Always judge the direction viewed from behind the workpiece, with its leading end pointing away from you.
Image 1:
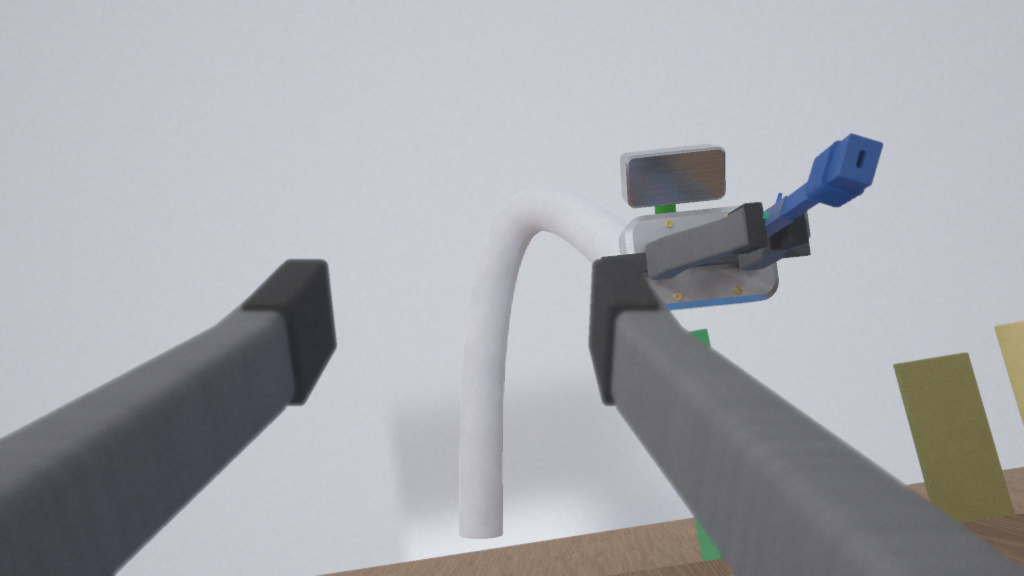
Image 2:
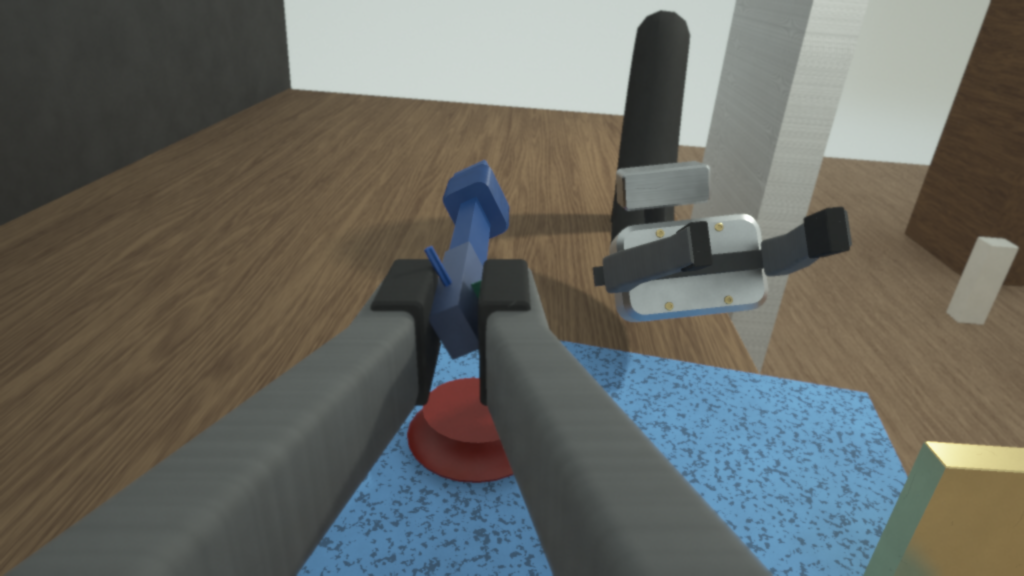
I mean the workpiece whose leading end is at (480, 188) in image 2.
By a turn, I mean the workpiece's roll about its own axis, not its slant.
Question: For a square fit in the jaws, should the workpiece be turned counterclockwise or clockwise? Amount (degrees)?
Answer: 25.0° clockwise
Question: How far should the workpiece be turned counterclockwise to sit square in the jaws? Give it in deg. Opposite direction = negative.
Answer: -25.0
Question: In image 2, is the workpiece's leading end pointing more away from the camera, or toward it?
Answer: Away
